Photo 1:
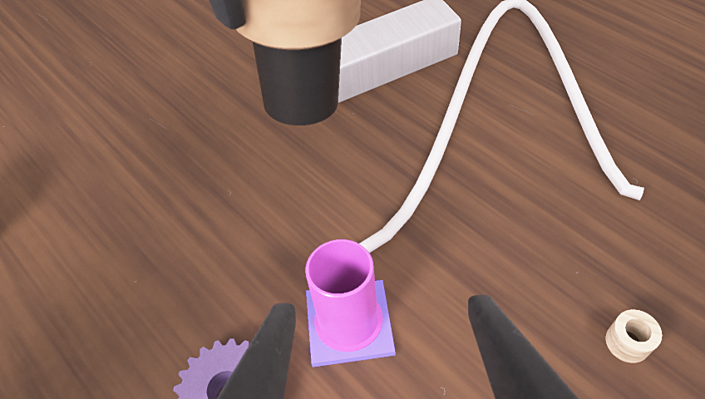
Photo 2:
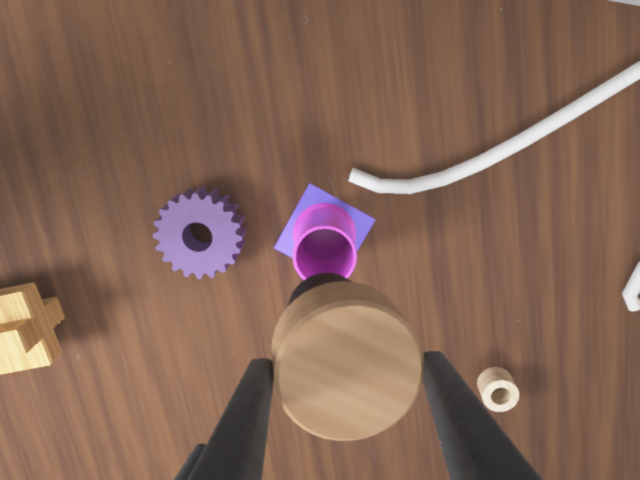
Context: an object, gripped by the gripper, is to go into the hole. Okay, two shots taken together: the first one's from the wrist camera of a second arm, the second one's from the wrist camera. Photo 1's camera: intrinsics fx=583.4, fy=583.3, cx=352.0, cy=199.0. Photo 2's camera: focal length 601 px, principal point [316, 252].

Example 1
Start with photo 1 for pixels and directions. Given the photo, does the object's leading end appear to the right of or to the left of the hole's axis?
left
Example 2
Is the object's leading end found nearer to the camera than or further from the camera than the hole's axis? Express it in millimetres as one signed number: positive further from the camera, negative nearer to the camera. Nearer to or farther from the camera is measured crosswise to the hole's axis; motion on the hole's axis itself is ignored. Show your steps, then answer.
Photo 1: tip at [300, 102], hole at [339, 266]
Photo 2: tip at [325, 309], hole at [324, 256]
Let g be the gap along the axis, d the offset away from photo 1's camera, and s the offset to the right in photo 1
s ≈ -2.6 mm
In photo 1 it looks 49.4 mm out along the axis: 0.55 g + 0.84 d + 0.01 s = 49.4
In photo 2 it looks 15.0 mm out along the axis: 0.25 g - 0.87 d + 0.43 s = 15.0
Solving: g = 82.1 mm, d = 5.1 mm
Answer: 5.1
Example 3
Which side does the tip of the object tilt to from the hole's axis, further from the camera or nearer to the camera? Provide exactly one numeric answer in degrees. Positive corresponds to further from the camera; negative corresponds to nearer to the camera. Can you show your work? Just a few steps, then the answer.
Tip at [300, 102]
30 mm back along its center line: [295, 7]
If it were straight, that would be at [283, 12]
The difference has a component of 3.9 px further from the camera
At about 2.18 px/mm, that's 3.9 / 2.18 = 1.8 mm
Its rear end leans asin(1.8 / 30) = 3° that way, so its tip points nearer to the camera
Answer: -3
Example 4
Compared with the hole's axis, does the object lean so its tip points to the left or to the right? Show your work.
Tip at [300, 102]
30 mm back along its center line: [295, 7]
If it were straight, that would be at [283, 12]
The difference has a component of 12.4 px to the right
At about 3.92 px/mm, that's 12.4 / 3.92 = 3.2 mm
Its rear end leans asin(3.2 / 30) = 6° that way, so its tip points to the left
Answer: left
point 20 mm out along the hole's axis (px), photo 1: [334, 237]
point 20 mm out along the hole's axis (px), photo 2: [324, 270]
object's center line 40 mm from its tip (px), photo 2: [348, 368]
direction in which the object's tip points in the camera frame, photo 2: [-0.11, -0.24, 0.97]
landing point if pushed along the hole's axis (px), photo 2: [324, 242]
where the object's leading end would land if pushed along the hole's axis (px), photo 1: [330, 256]
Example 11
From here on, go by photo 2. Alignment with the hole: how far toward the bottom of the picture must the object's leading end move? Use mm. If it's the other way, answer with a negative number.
6.1
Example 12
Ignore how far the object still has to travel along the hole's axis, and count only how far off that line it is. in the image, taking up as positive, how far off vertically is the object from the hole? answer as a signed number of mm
+6.1 mm
